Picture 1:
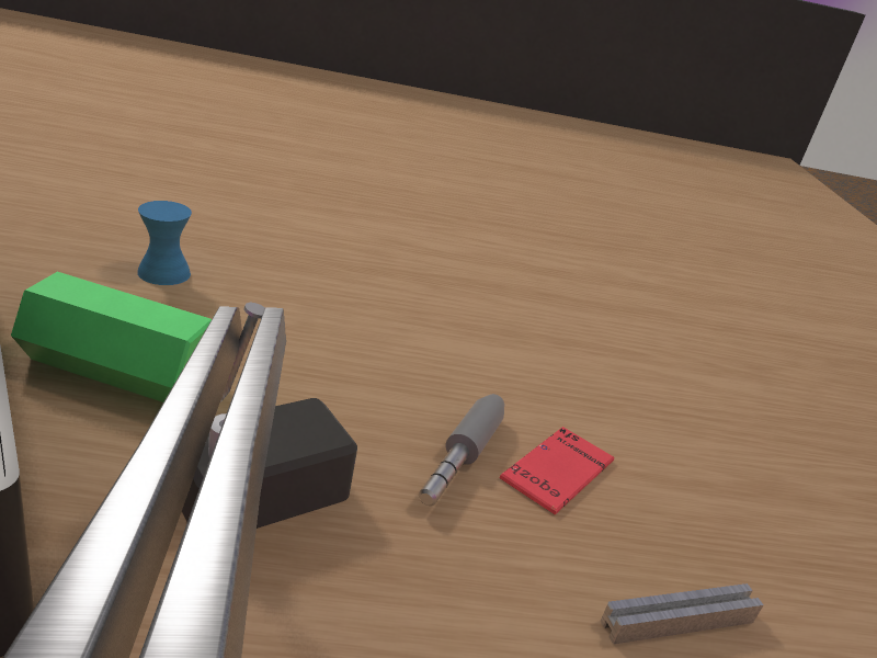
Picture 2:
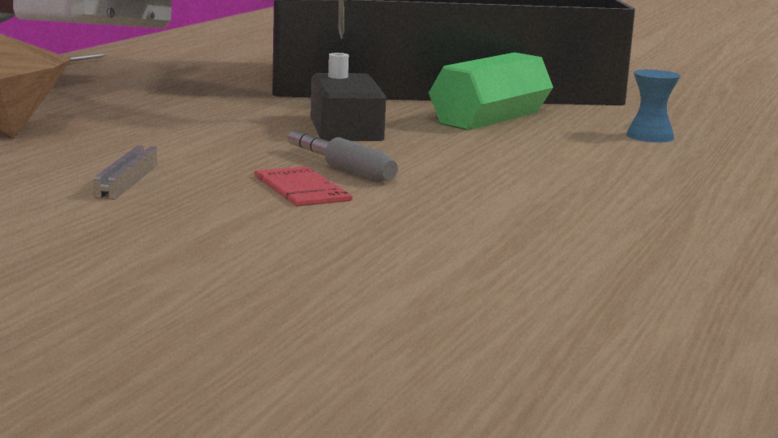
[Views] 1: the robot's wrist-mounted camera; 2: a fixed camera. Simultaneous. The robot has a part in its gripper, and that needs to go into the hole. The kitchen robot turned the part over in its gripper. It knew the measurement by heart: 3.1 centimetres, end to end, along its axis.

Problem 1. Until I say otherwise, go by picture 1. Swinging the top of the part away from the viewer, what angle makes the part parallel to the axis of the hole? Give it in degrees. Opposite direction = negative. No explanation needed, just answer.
-1.7
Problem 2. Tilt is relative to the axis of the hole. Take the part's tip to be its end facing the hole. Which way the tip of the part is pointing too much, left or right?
It points too much to the left.
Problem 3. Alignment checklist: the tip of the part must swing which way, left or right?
right
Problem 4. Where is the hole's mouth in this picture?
(227, 423)
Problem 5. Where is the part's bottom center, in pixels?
(220, 402)
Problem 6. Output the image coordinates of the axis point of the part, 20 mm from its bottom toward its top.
(243, 342)
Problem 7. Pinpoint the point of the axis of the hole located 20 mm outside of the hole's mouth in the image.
(231, 364)
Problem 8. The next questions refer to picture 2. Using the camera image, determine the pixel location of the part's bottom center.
(341, 38)
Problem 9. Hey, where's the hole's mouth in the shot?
(338, 54)
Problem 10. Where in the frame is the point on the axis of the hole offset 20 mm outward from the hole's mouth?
(340, 11)
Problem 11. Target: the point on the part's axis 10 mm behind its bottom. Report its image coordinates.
(341, 18)
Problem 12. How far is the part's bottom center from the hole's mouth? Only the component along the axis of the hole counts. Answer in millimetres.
7.2 mm
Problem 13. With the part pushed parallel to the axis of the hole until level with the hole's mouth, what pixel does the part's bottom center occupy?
(341, 53)
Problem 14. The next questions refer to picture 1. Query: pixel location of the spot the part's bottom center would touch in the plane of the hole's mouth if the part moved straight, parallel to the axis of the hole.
(218, 422)
